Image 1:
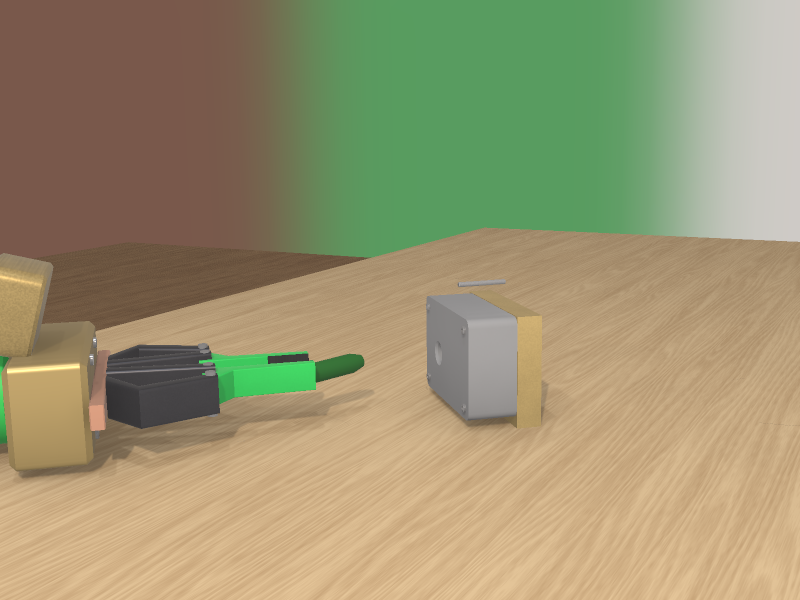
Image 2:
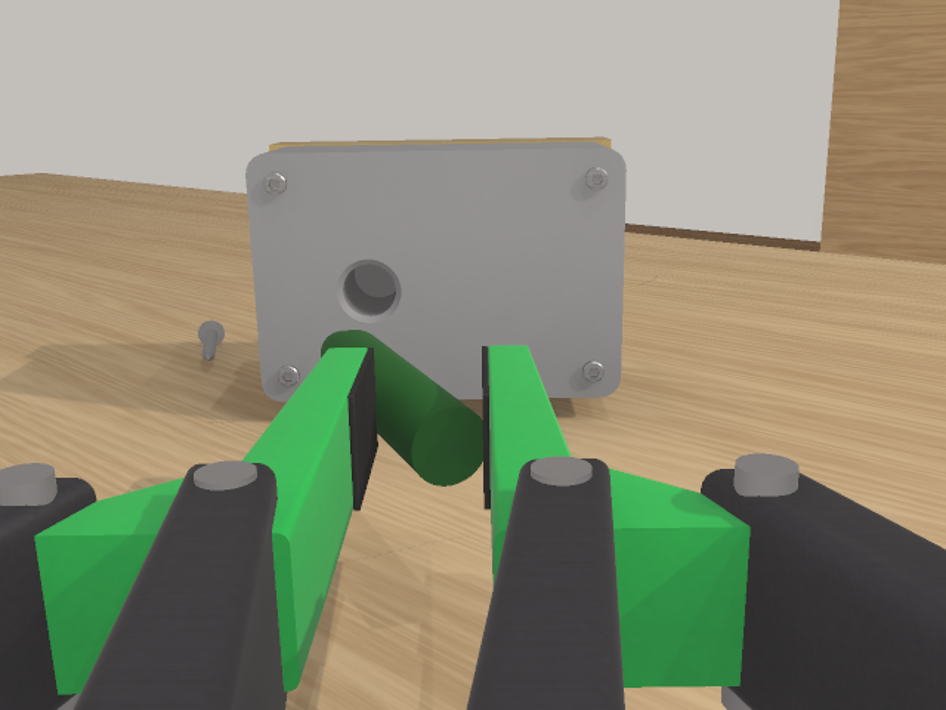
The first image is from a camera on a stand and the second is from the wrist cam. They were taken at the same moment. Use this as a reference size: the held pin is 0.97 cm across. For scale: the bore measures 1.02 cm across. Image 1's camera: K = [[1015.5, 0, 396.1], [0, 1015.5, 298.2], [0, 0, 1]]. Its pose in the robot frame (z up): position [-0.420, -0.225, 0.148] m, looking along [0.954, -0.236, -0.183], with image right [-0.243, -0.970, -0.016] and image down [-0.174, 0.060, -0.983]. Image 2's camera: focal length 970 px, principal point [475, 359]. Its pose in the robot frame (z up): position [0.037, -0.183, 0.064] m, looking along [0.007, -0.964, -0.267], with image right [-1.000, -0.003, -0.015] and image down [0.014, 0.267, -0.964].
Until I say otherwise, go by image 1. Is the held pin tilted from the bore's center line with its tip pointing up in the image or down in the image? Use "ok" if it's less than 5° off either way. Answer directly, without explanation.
Up

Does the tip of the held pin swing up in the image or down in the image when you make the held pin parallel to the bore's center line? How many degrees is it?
Down, 8°
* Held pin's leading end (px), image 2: [340, 351]
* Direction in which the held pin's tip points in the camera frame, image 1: [0.77, -0.17, 0.61]

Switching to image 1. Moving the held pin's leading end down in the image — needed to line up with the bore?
No
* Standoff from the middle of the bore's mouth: 40.2 mm
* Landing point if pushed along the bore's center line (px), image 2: [369, 296]
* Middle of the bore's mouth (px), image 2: [369, 291]
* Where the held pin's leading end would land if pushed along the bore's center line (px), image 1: [438, 354]
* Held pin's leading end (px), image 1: [360, 360]
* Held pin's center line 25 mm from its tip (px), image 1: [319, 371]
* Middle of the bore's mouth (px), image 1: [438, 353]
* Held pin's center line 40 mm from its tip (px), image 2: [446, 443]

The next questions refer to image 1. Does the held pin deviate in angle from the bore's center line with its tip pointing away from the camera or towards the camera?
Away
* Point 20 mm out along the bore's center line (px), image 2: [356, 314]
